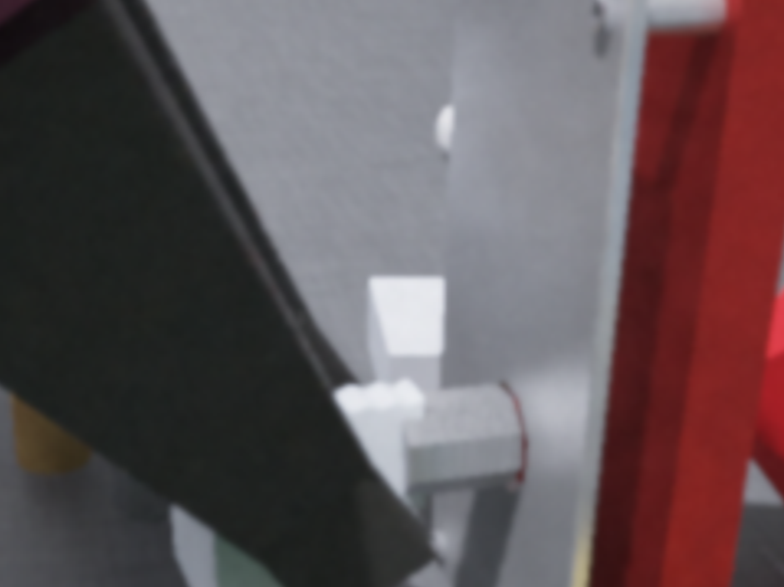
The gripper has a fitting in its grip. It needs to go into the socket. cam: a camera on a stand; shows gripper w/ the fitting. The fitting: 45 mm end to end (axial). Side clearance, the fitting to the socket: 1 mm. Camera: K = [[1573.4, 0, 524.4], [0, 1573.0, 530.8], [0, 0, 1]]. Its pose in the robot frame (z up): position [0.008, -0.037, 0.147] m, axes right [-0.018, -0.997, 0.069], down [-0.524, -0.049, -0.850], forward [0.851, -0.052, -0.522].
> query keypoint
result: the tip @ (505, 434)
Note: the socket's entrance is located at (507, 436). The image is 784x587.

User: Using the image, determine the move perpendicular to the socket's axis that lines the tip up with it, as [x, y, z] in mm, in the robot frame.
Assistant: [1.2, 0.4, -1.2]
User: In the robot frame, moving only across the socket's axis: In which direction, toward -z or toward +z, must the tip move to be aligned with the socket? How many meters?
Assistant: -z, 0.001 m
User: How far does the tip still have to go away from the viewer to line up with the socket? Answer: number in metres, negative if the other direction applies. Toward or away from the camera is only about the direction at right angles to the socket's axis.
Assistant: 0.002
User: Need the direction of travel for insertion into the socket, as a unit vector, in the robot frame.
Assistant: [0.34, -0.94, 0.00]
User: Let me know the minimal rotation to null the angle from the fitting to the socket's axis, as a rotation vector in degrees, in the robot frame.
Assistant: [0, 0, 0]
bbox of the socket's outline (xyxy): [488, 381, 527, 491]
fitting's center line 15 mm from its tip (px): (404, 446)
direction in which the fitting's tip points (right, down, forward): [0.93, -0.13, 0.34]
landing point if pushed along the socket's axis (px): (510, 433)
